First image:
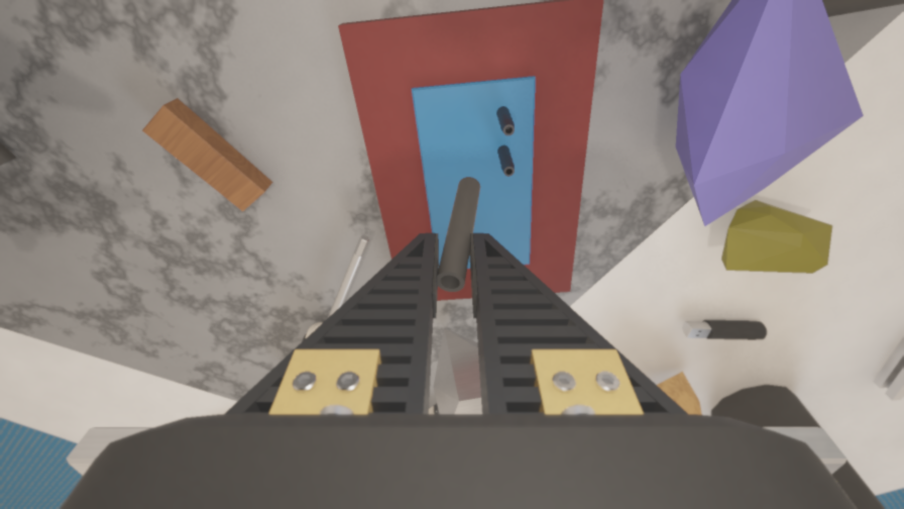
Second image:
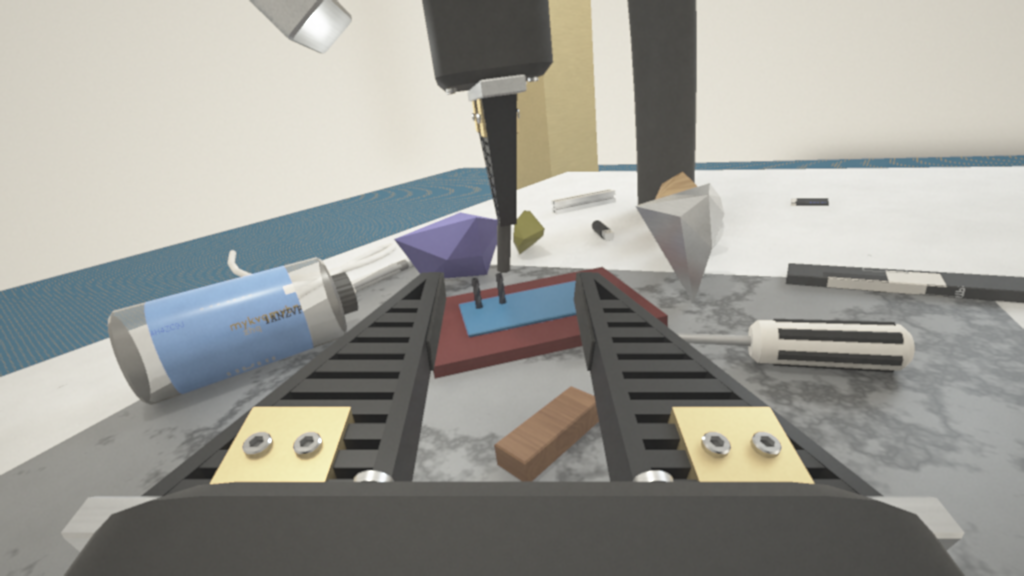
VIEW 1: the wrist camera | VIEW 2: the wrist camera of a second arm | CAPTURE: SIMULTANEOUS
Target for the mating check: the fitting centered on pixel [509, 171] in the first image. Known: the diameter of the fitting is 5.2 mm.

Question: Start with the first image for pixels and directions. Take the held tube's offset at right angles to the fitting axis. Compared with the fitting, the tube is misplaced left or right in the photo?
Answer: Left
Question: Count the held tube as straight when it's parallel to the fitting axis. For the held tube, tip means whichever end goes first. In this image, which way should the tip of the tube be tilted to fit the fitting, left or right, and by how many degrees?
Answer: Left, 9.7 degrees
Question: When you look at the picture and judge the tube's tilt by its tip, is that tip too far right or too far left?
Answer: The tip is too far right.
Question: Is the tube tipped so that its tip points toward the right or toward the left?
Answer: Its tip points toward the right.
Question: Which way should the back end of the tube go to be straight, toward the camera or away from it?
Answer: Toward the camera, by 5.4°.
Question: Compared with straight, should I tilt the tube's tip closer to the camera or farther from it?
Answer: Farther from the camera.
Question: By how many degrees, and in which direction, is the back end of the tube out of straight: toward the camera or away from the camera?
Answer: 5.4°, away from the camera
